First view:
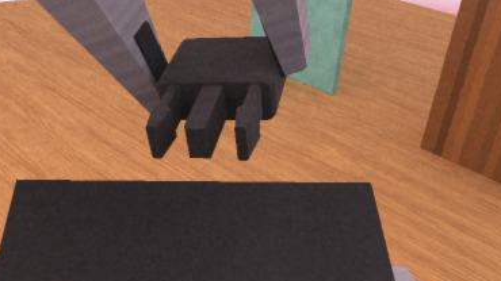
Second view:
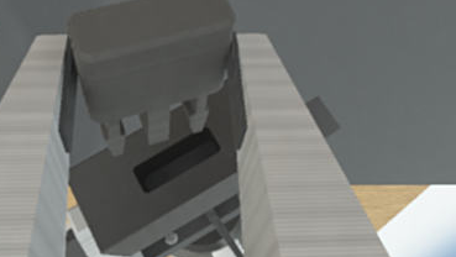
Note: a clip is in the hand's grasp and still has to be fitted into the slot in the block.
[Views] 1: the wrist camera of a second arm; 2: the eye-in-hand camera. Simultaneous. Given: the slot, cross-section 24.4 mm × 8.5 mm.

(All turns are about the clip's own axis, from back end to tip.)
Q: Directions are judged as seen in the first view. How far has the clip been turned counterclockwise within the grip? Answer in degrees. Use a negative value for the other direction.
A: -17
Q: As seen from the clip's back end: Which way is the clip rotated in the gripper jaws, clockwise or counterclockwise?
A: Counterclockwise
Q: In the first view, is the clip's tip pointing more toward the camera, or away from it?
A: Toward
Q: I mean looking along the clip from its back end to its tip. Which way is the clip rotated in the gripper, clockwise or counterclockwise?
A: Counterclockwise
